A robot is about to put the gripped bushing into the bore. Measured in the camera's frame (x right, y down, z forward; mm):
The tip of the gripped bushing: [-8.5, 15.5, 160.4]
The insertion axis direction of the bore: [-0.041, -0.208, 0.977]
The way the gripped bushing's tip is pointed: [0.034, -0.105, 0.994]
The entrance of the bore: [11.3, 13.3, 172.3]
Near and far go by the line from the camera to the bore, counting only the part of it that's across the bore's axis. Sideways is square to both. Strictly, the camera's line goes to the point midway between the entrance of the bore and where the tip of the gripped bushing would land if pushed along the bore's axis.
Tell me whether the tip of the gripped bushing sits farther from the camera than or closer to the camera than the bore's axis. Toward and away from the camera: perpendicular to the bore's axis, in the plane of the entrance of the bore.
closer
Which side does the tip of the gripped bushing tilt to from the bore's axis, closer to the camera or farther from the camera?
farther
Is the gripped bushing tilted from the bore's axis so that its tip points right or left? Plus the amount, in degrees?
right, 3°
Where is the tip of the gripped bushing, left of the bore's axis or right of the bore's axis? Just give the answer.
left
